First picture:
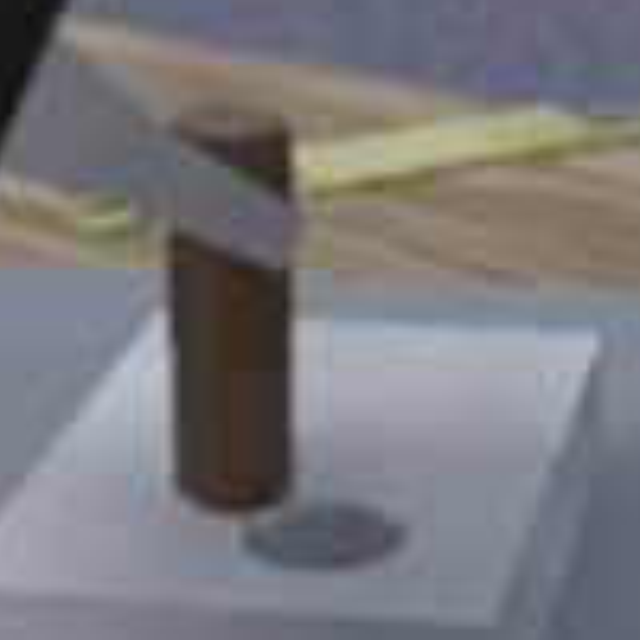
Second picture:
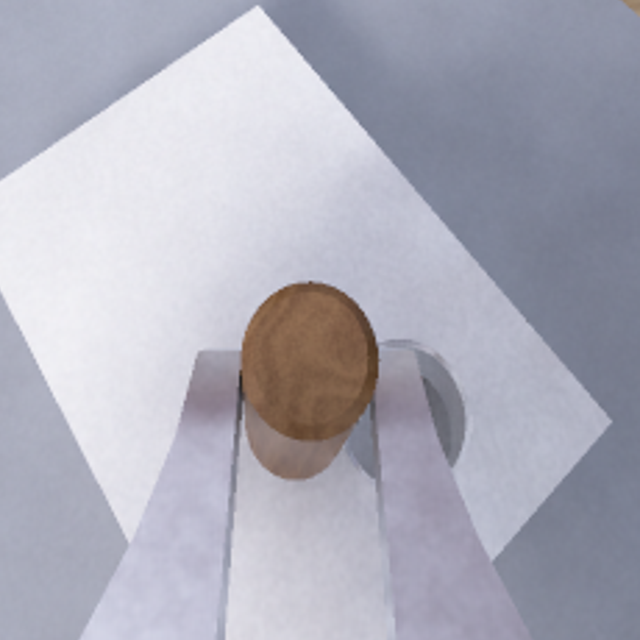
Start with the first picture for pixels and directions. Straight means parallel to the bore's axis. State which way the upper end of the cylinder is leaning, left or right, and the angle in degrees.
Right, 1.6 degrees
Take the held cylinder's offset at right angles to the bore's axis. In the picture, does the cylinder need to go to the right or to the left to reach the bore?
It needs to go to the right.
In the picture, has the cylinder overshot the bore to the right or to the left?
It has overshot to the left.
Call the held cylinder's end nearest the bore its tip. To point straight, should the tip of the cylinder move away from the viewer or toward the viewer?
toward
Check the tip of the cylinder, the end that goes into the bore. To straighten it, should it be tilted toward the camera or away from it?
Toward the camera
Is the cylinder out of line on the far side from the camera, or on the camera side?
On the far side from the camera, 9.8 mm.
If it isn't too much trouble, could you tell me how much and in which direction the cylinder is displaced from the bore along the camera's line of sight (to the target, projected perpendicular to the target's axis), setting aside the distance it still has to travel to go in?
9.8 mm away from the camera
